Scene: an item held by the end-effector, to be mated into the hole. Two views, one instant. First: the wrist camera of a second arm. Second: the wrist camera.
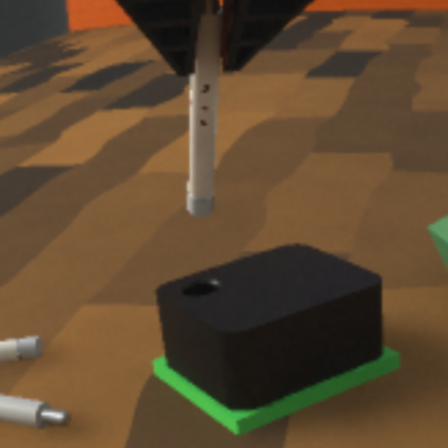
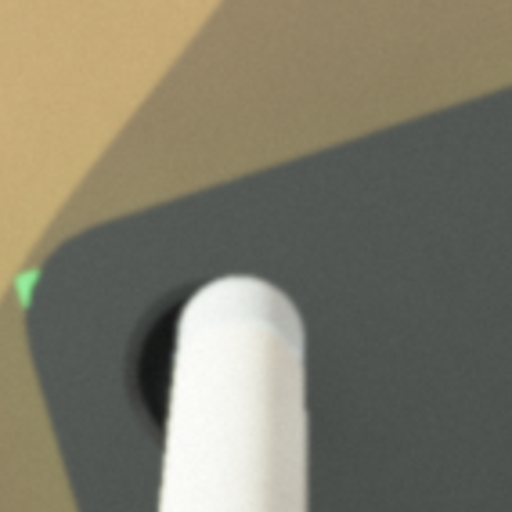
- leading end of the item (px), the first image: [201, 210]
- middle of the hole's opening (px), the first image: [200, 287]
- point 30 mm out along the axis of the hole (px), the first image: [191, 209]
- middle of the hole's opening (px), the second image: [214, 371]
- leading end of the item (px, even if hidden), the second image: [242, 331]
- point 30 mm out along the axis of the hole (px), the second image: [193, 343]
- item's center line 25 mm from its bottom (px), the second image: [235, 477]
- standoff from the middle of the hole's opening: 28.6 mm
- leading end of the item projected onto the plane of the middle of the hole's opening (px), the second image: [256, 360]
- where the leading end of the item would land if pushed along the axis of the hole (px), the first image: [209, 285]

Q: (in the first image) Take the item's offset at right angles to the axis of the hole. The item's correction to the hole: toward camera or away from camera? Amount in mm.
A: Toward camera, 1.5 mm.

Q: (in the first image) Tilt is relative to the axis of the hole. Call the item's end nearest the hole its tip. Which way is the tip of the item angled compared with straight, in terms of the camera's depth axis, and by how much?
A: Away from the camera, 25°

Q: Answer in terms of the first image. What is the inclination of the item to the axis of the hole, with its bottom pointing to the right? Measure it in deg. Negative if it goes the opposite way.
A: -5
